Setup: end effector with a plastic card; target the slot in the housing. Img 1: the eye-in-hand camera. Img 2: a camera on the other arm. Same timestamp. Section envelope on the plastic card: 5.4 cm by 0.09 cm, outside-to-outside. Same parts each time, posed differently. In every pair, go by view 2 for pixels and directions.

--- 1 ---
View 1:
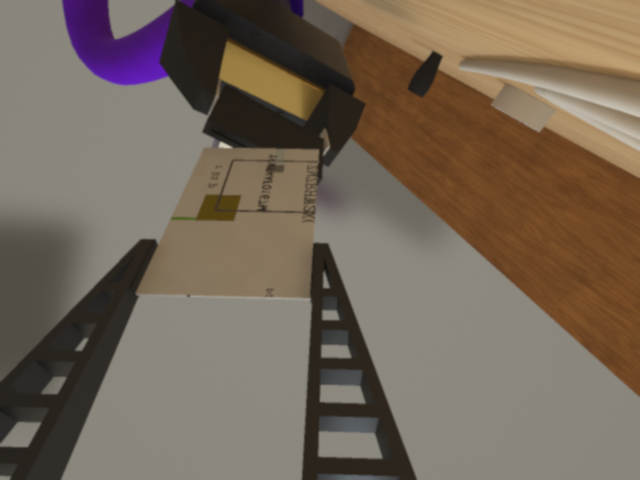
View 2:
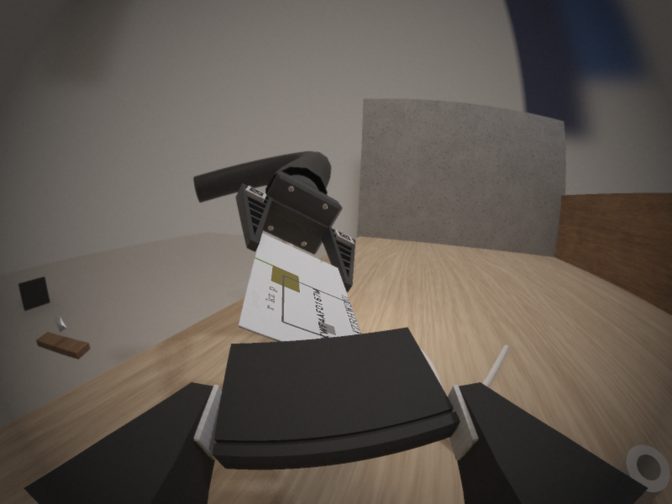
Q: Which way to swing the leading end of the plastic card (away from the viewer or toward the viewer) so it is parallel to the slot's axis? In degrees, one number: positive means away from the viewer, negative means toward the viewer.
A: 0.0
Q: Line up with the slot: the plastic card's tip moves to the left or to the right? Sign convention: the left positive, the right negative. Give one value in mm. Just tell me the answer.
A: -4
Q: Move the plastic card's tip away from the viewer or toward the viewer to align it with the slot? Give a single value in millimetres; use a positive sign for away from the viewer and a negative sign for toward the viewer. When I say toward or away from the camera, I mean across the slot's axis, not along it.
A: -4
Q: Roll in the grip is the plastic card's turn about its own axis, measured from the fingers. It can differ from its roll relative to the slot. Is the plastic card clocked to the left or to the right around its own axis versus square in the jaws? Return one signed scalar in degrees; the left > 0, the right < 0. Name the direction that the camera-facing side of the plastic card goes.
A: 0.0
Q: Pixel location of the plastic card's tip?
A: (312, 351)
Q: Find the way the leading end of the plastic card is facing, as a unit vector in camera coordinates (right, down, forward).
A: [0.16, 0.41, -0.90]

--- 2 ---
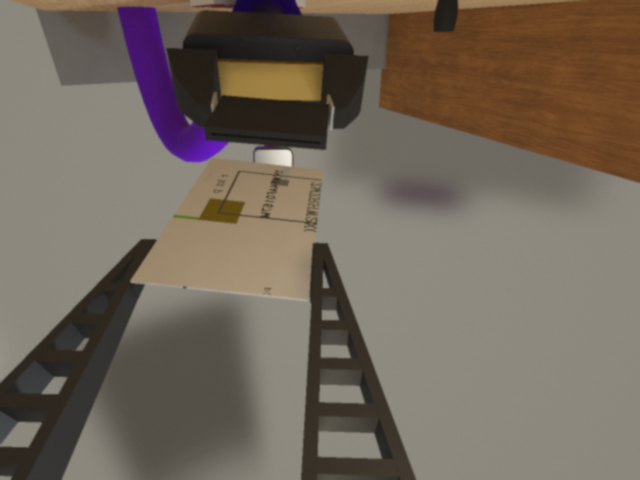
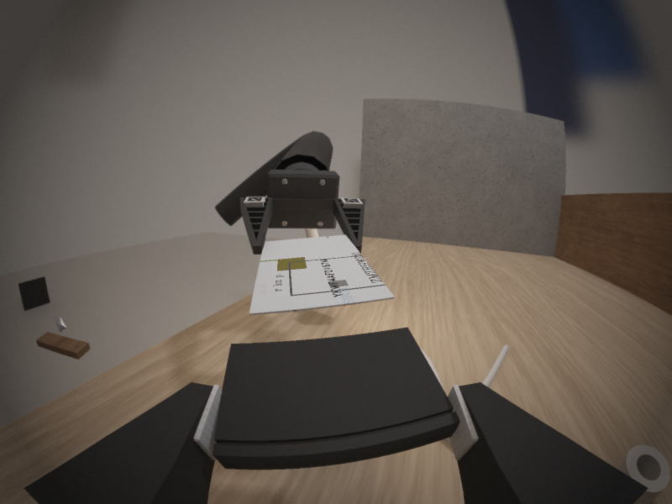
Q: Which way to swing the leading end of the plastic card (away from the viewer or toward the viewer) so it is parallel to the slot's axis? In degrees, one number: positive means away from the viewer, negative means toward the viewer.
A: 4.3
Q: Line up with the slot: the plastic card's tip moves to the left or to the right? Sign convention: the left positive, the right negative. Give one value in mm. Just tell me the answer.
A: 3
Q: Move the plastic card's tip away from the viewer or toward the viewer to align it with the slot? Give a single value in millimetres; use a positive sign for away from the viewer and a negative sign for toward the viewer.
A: 7
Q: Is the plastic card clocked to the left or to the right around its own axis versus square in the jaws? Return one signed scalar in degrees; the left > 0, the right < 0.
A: 4.6
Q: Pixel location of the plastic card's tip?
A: (324, 307)
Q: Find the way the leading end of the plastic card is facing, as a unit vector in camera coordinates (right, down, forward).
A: [0.18, 0.33, -0.93]

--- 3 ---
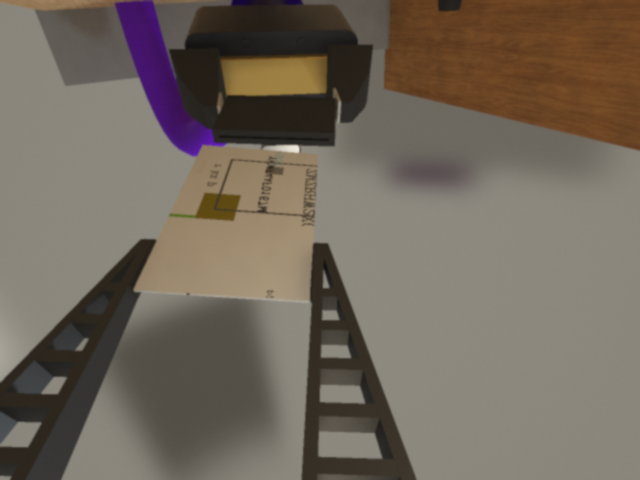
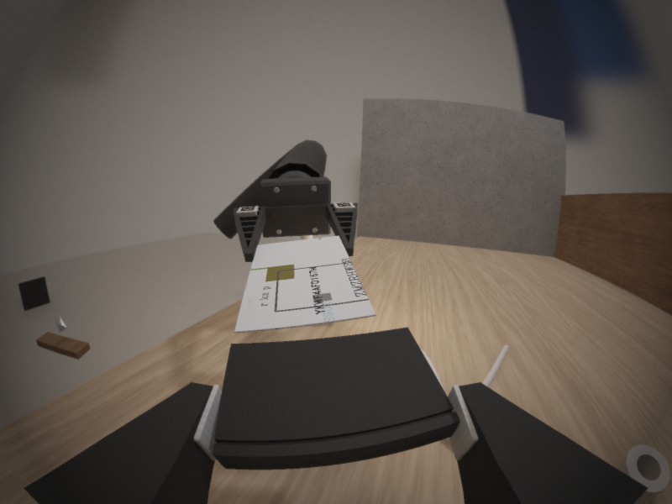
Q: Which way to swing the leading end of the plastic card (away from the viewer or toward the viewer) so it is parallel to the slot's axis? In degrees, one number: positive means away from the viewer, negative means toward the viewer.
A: 0.4
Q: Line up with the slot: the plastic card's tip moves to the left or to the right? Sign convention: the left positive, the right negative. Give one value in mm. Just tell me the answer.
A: -5
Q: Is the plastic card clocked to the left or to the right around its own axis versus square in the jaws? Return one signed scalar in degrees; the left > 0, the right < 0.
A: 4.0
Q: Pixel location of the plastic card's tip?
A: (305, 325)
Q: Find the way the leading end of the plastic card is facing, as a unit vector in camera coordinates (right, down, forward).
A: [0.15, 0.40, -0.90]

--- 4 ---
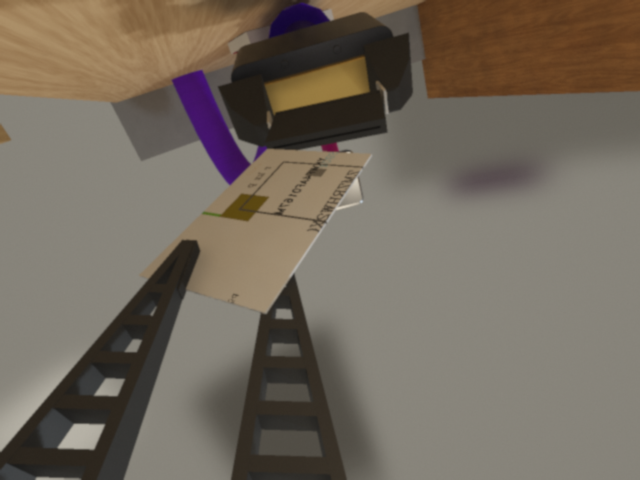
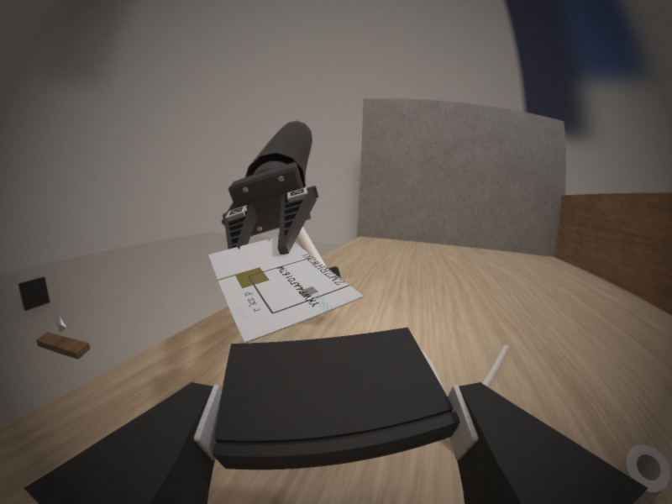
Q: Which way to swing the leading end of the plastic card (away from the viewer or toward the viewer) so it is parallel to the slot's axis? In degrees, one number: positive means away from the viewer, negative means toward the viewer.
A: -2.6
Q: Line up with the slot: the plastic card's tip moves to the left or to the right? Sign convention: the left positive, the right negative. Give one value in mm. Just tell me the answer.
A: -3
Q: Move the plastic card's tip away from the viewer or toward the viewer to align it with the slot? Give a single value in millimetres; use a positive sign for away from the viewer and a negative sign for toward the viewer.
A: -2
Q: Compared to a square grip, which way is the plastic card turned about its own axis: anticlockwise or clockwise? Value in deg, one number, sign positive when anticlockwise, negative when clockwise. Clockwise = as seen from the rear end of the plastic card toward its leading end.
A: 13.6
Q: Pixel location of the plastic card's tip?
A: (309, 318)
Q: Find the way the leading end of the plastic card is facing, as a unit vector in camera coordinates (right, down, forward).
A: [0.55, 0.36, -0.76]

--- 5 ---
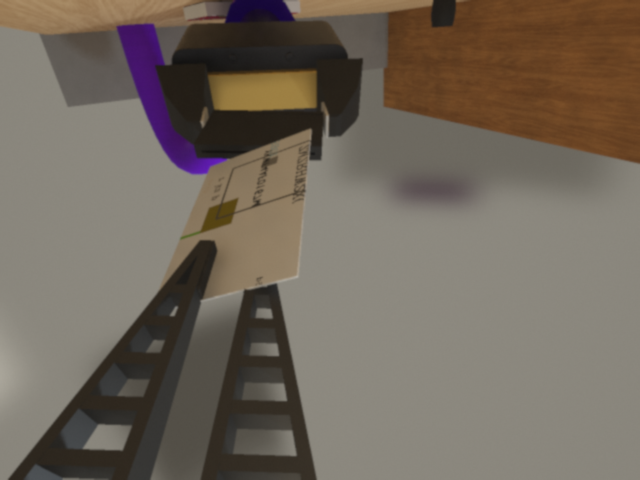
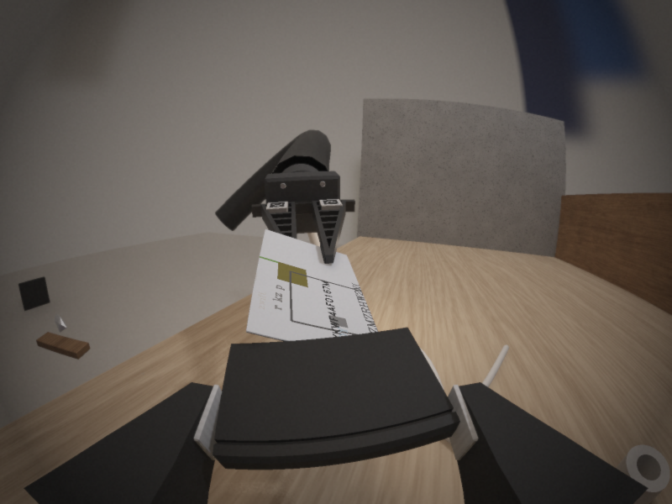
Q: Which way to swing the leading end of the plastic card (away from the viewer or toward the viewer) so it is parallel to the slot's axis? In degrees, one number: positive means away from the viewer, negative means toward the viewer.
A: -2.7
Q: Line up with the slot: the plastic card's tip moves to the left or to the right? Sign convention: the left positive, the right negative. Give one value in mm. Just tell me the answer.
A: 0
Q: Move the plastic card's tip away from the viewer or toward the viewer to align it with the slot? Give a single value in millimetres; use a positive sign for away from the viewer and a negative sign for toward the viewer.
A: -2
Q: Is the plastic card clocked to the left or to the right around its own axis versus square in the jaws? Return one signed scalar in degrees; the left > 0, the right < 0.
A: -23.1
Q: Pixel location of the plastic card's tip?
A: (323, 348)
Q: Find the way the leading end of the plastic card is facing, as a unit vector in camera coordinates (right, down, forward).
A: [0.16, 0.45, -0.88]
